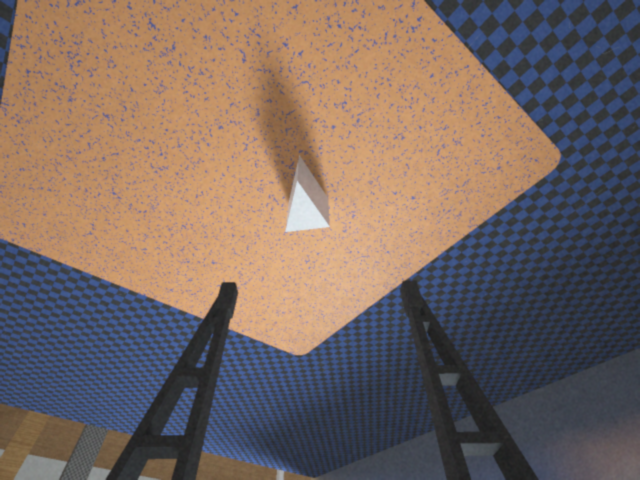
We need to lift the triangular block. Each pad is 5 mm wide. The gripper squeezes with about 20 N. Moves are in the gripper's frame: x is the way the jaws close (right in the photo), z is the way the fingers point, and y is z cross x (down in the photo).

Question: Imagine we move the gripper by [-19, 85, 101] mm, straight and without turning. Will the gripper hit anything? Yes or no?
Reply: No

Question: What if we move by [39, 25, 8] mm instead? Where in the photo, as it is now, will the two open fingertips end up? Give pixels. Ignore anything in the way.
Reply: [322, 306] and [465, 304]

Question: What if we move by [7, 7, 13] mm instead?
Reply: [259, 278] and [408, 276]
